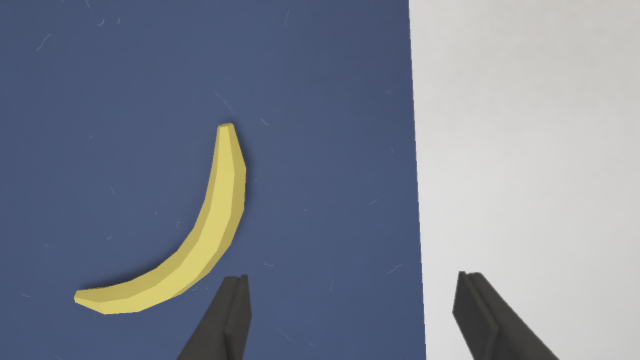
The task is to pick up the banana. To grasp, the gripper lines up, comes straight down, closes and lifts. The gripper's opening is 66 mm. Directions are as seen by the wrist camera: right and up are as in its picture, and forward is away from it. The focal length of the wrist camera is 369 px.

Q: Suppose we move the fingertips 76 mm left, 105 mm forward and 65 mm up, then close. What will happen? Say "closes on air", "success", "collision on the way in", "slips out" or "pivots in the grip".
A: success
